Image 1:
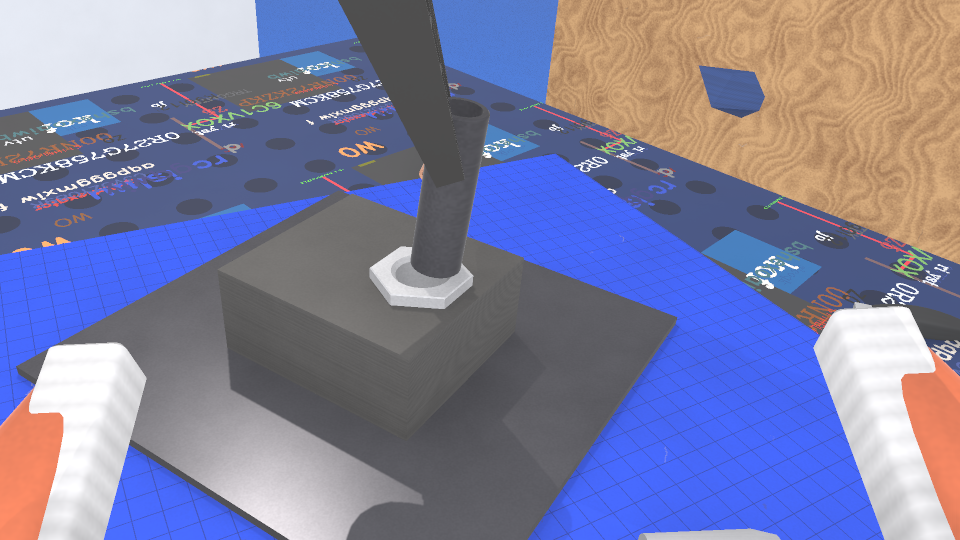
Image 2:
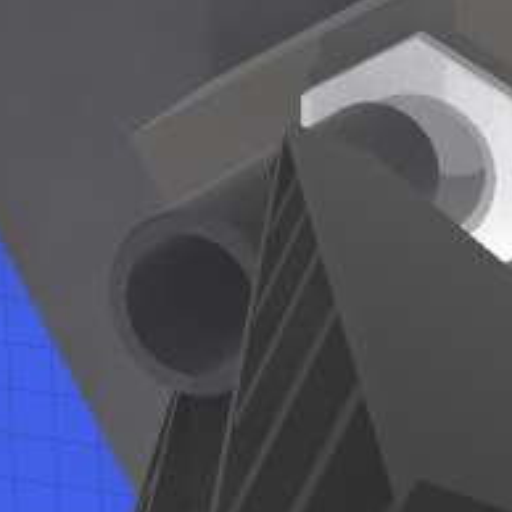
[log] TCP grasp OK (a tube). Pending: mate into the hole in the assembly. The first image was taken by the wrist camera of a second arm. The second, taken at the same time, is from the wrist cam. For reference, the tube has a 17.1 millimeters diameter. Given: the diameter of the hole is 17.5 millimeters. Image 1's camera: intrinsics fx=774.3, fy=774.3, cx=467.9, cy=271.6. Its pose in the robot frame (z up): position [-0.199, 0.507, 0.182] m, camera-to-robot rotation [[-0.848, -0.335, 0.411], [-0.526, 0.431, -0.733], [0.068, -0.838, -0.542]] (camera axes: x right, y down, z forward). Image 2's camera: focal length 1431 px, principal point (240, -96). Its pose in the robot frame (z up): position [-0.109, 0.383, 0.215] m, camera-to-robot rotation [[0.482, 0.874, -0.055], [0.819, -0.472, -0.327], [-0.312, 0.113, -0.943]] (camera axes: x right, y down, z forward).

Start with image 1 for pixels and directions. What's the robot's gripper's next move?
Swing the tube's rear end 5° left, pivoting on its tip. Shift the tube 4.6 mm left and 1.6 mm closer to the camera. Then guide it straight in.
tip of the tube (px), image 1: (435, 263)
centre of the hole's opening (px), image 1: (421, 270)
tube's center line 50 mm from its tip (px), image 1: (458, 125)
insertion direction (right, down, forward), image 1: [-0.07, 0.84, 0.54]
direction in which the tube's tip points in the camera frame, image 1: [-0.16, 0.82, 0.55]
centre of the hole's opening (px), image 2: (414, 173)
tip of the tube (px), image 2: (373, 169)
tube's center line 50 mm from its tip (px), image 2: (215, 286)
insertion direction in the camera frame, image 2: [0.31, -0.11, 0.94]
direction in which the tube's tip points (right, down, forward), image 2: [0.38, -0.05, 0.92]
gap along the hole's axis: 2.1 mm
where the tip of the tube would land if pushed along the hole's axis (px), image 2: (376, 164)
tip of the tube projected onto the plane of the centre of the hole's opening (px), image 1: (435, 268)
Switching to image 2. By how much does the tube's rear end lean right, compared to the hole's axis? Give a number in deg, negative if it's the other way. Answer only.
-4
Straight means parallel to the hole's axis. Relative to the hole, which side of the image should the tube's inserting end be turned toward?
Left
